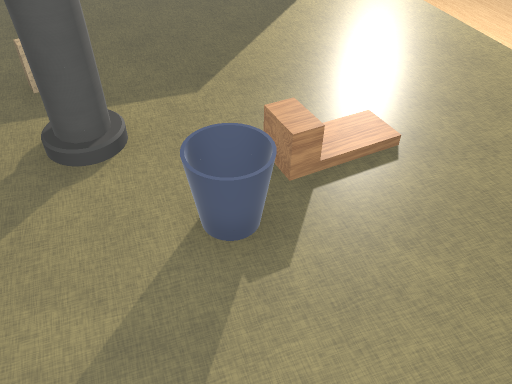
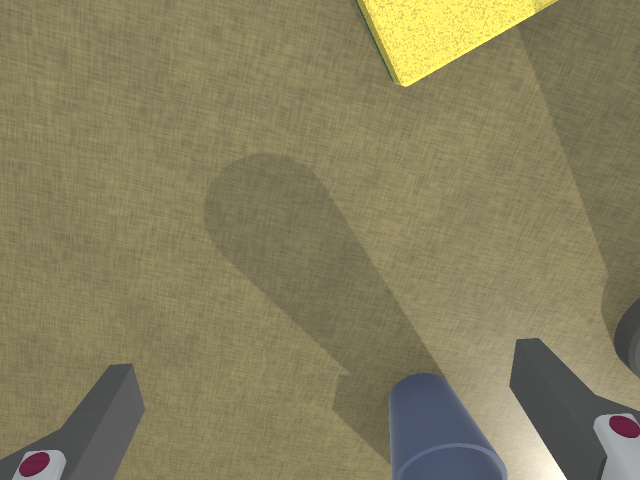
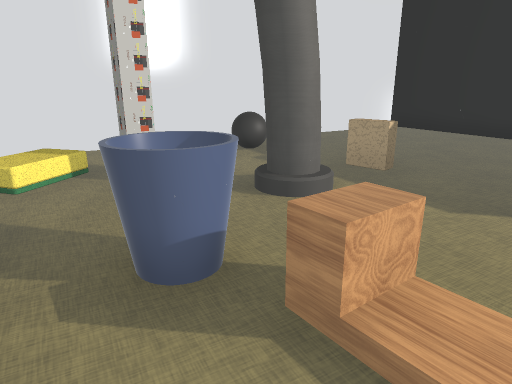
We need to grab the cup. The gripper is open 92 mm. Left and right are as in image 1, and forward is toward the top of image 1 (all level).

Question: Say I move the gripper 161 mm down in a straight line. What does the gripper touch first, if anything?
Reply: Nothing
